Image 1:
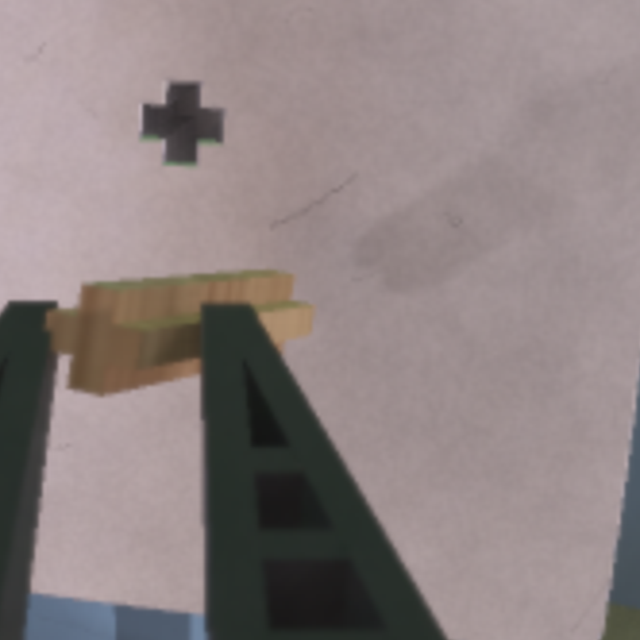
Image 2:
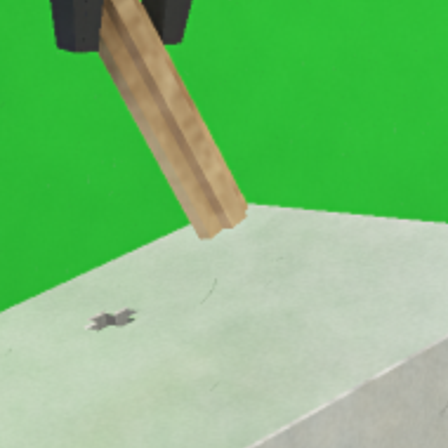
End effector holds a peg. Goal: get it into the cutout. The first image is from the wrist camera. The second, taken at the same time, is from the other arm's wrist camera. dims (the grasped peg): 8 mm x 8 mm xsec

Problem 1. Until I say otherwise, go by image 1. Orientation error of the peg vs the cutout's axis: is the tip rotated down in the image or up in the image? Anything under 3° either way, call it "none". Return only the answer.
down
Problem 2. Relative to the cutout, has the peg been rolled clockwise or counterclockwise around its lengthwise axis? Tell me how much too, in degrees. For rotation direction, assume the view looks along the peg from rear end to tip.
4° clockwise
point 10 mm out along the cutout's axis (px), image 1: [159, 139]
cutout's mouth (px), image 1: [181, 123]
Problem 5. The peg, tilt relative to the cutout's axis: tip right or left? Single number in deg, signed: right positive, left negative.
+13
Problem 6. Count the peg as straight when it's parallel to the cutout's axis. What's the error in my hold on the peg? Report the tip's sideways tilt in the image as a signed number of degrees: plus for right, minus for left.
13°
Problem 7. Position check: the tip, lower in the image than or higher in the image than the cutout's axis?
lower
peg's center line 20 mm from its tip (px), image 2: [158, 101]
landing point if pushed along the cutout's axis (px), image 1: [291, 281]
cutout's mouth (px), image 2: [112, 318]
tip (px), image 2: [224, 224]
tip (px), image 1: [274, 312]
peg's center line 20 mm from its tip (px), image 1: [188, 325]
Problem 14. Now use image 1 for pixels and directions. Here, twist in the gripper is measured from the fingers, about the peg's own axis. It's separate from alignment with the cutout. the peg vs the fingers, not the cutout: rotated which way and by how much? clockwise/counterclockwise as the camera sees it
clockwise, 9°
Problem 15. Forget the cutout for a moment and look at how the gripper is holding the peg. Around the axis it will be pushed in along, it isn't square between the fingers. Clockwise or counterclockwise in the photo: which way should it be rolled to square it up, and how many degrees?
counterclockwise, 9 degrees
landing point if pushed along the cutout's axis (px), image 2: [238, 301]
